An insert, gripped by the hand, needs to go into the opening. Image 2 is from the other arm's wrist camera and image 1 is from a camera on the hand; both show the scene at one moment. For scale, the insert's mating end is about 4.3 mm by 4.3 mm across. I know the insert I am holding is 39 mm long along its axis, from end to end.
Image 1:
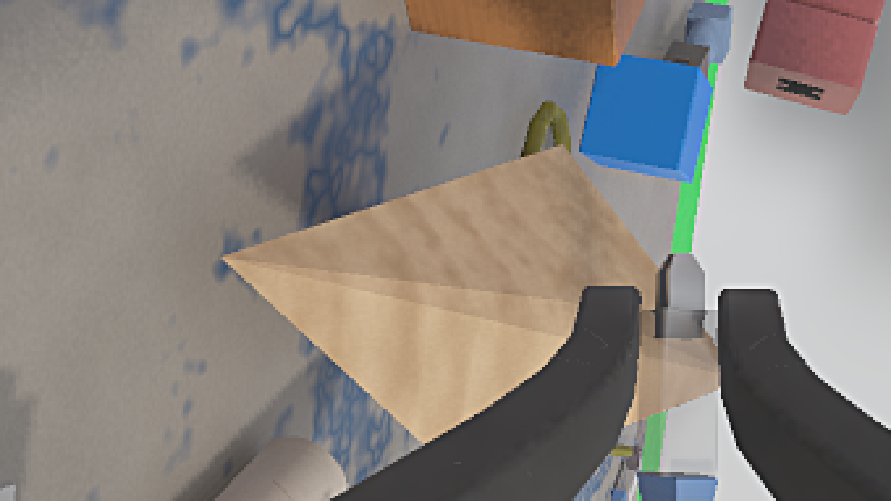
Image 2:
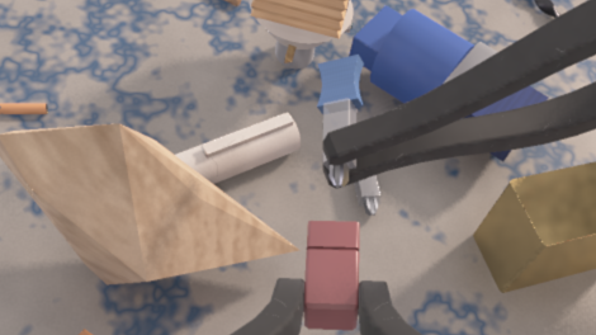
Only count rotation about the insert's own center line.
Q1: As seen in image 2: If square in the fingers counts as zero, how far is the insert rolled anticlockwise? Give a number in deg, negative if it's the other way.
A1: 22
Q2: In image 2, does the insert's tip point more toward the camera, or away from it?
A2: toward
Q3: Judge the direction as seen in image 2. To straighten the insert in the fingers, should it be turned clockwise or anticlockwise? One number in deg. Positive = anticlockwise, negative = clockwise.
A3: -22
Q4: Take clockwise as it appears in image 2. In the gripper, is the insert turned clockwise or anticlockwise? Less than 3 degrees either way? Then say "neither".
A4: anticlockwise
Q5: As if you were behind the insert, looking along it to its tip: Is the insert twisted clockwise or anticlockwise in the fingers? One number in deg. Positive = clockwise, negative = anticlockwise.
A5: 22
